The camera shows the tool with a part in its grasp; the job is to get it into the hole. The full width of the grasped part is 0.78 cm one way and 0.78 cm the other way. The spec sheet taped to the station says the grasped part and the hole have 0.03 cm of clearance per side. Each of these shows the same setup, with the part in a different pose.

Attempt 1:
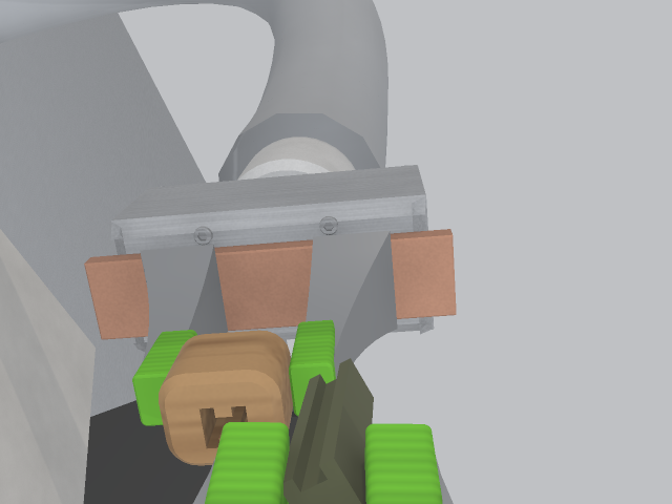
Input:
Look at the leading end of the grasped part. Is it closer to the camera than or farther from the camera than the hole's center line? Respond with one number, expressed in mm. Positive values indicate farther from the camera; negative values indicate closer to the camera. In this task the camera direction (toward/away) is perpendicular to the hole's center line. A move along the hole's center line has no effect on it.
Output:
-16.5
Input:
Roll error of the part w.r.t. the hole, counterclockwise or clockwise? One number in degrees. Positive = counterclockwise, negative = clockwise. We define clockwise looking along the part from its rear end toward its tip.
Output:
24.7
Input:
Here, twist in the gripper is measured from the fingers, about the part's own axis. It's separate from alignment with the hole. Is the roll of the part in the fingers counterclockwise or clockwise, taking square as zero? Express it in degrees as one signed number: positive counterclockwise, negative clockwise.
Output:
30.0
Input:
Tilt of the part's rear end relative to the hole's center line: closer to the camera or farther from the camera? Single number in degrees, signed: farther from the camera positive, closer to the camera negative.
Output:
-7.0
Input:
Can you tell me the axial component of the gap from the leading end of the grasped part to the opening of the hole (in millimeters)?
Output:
6.4 mm

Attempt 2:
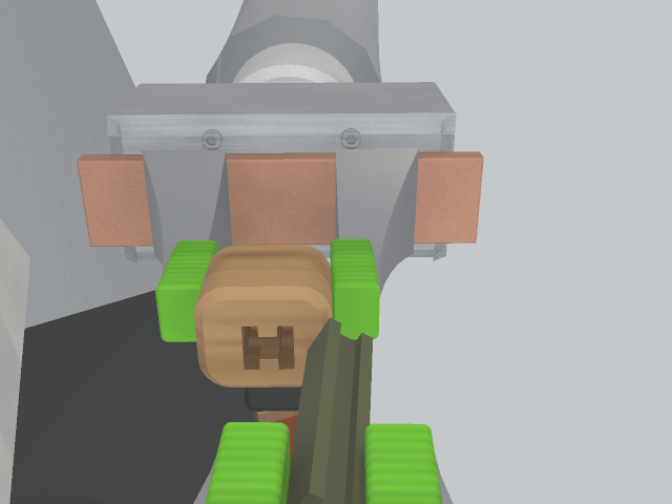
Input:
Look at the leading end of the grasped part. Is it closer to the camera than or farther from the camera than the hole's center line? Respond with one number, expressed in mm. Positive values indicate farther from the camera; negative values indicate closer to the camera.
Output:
-2.4
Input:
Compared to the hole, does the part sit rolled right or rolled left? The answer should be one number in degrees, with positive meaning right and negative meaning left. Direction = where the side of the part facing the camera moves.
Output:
28.5
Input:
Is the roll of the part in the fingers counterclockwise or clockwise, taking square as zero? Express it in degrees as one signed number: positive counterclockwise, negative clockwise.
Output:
-28.4
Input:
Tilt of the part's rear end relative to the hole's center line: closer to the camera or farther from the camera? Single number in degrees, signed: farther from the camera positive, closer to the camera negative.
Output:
7.7
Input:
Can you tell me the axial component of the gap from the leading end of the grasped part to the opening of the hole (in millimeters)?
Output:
1.8 mm

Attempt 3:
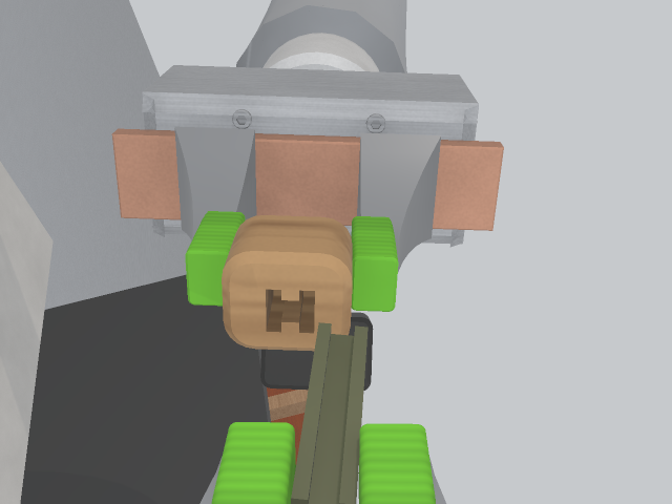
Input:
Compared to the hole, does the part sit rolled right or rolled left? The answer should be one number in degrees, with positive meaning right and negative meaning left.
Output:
1.9
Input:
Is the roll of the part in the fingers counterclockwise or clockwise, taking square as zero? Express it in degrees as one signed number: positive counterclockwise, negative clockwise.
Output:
-3.4
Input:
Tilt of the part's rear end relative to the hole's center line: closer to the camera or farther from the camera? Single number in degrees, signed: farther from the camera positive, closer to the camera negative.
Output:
7.9
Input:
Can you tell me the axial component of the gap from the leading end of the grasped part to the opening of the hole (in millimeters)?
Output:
9.5 mm

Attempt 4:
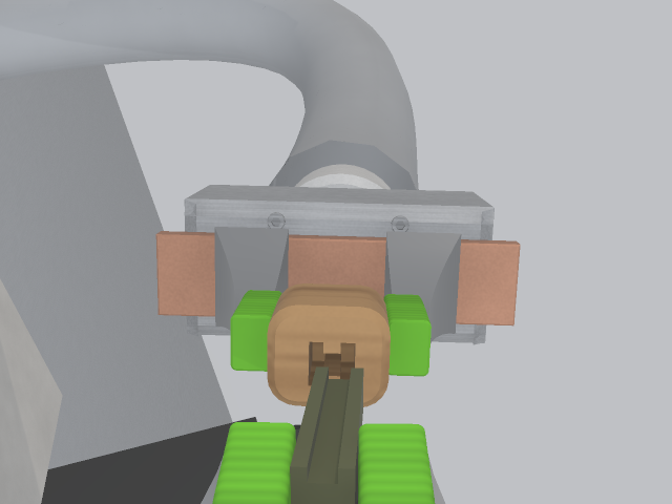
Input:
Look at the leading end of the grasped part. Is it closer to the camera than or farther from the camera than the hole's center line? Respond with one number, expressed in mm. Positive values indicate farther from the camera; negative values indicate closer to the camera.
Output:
-0.2
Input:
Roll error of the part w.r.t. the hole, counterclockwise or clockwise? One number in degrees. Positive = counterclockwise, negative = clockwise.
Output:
1.2
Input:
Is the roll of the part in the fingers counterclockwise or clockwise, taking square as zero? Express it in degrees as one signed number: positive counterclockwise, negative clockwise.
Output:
0.0
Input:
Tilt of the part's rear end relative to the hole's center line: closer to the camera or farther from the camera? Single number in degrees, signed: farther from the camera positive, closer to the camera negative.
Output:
0.0
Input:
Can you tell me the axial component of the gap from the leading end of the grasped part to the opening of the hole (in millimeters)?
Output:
12.0 mm

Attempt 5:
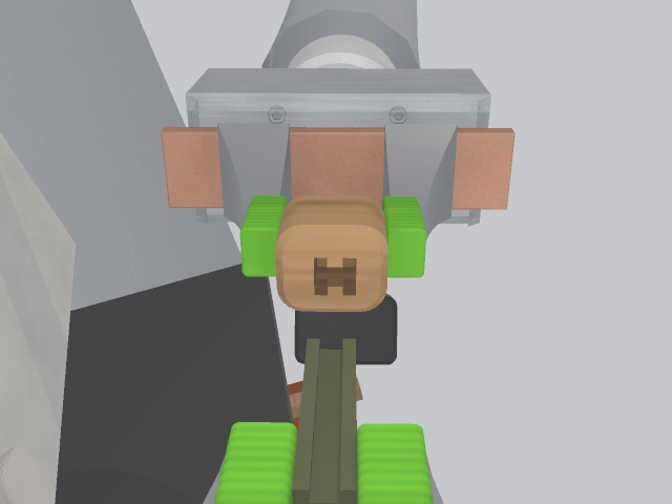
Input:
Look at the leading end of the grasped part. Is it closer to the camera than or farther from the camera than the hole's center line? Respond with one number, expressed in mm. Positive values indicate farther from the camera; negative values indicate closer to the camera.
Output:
0.0
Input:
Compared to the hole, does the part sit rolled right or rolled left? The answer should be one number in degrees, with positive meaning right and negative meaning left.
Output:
0.0
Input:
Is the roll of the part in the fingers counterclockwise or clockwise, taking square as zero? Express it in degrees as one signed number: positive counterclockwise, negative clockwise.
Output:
0.0
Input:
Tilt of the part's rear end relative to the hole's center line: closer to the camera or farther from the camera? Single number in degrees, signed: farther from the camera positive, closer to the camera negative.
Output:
0.0
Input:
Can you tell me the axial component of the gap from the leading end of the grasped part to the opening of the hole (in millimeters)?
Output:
29.2 mm

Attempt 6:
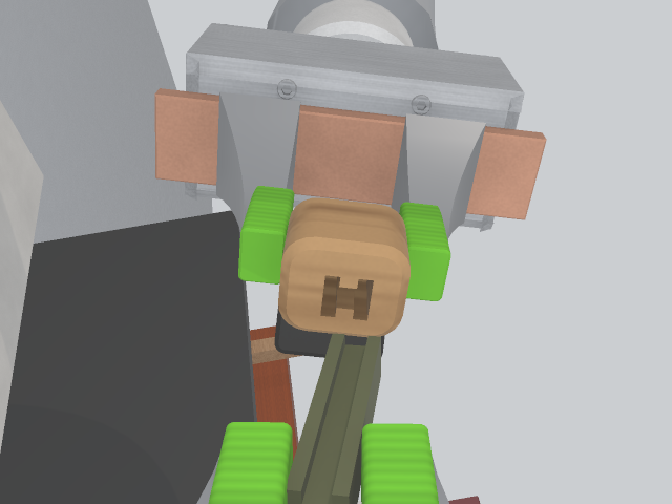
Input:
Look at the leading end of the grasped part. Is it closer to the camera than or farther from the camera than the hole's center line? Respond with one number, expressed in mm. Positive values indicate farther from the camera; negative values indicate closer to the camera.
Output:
2.9
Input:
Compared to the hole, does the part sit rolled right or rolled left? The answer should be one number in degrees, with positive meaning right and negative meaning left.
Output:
-8.4
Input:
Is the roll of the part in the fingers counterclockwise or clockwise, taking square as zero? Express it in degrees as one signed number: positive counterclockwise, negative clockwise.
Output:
1.8
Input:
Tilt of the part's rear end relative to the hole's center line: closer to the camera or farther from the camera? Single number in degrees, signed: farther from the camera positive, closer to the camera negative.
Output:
-1.2
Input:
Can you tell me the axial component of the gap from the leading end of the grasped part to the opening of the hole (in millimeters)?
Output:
12.3 mm

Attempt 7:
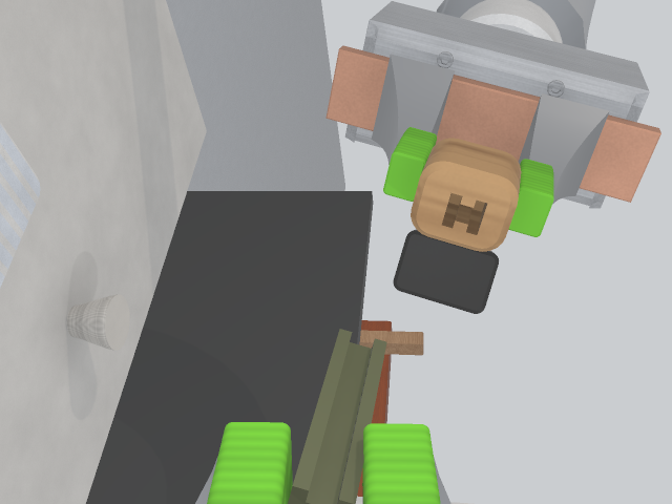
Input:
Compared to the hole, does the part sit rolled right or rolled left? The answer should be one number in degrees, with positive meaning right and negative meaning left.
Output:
1.3
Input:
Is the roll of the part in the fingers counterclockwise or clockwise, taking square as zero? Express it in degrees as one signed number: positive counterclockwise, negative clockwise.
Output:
-12.3
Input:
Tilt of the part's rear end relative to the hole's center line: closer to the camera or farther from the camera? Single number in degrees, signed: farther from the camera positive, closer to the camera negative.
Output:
-1.1
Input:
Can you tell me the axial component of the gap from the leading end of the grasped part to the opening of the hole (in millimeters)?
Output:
57.7 mm
